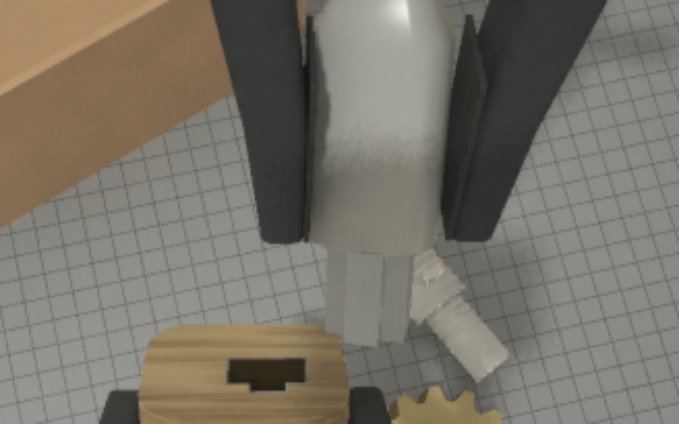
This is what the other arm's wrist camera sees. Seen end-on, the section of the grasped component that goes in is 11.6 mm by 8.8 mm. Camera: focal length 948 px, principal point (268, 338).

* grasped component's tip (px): (367, 327)
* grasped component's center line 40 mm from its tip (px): (382, 56)
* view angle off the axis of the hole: 57°
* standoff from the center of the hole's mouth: 6.9 mm
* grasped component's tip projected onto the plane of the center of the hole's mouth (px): (365, 367)
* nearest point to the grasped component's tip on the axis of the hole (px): (267, 331)
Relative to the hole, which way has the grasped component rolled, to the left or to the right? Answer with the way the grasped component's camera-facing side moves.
left
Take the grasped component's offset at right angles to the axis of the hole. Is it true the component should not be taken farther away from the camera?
Yes
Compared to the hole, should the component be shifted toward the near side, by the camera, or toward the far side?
Toward the near side, 1.8 mm.
